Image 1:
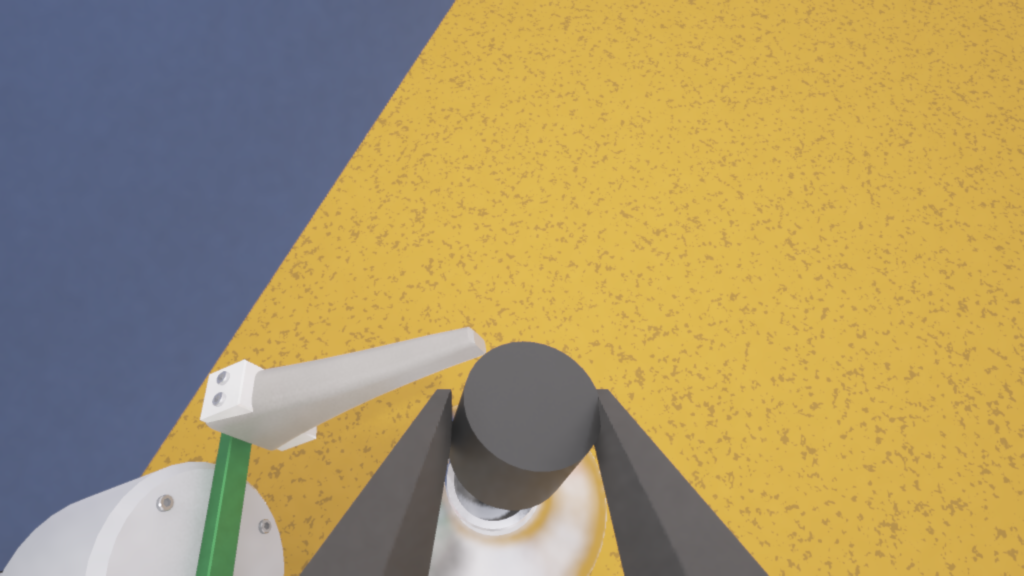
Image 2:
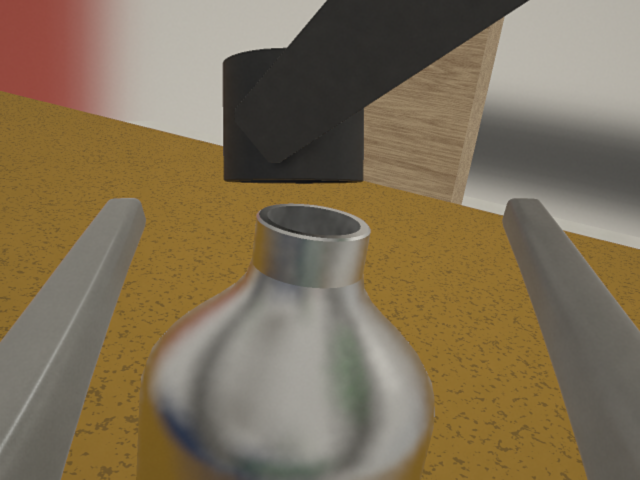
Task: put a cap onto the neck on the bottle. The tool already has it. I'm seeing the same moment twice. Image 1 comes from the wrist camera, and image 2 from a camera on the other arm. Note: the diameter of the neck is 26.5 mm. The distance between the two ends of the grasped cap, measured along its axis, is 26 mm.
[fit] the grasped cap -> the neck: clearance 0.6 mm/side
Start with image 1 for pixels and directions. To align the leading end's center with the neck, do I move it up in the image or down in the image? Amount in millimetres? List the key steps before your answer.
Leading end at [508, 447], neck at [494, 477]
Gap along the axis ≈ 7.0 mm
Pushed straight on, it lands at [509, 453]
Its miss has a component of 24.4 px up in the image
Scale that way ≈ 3.78 px/mm
Offset = 24.4 / 3.78 = 6.5 mm
So: down, 6.5 mm
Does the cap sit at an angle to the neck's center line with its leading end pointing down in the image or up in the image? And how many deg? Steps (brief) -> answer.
Leading end at [508, 447]
20 mm back along its center line: [527, 413]
If it were straight, that would be at [508, 426]
The difference has a component of 14.1 px up in the image
At about 4.21 px/mm, that's 14.1 / 4.21 = 3.3 mm
Its back end leans asin(3.3 / 20) = 9° that way, so its leading end points down in the image
So: down, 9 deg
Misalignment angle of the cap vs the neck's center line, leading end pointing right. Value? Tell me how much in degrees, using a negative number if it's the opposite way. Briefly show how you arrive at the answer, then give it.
Leading end at [508, 447]
20 mm back along its center line: [527, 413]
If it were straight, that would be at [508, 426]
The difference has a component of 19.1 px right
At about 4.26 px/mm, that's 19.1 / 4.26 = 4.5 mm
Its back end leans asin(4.5 / 20) = 13° that way, so its leading end points left
So: -13
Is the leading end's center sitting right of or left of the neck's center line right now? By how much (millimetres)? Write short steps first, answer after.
Leading end at [508, 447], neck at [494, 477]
Gap along the axis ≈ 7.0 mm
Pushed straight on, it lands at [509, 453]
Its miss has a component of 14.9 px right
Scale that way ≈ 3.68 px/mm
Offset = 14.9 / 3.68 = 4.0 mm
So: right, 4.0 mm
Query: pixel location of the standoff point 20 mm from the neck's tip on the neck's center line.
[491, 461]
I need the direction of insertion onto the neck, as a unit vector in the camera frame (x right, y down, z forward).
[0.00, 0.49, 0.87]
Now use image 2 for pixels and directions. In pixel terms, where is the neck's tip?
[314, 219]
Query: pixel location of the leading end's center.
[294, 181]
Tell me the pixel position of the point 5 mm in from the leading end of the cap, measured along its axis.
[294, 160]
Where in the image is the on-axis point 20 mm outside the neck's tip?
[326, 132]
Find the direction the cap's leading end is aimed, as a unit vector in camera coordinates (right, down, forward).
[0.00, 1.00, 0.07]
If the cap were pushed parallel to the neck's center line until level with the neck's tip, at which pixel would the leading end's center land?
[290, 210]
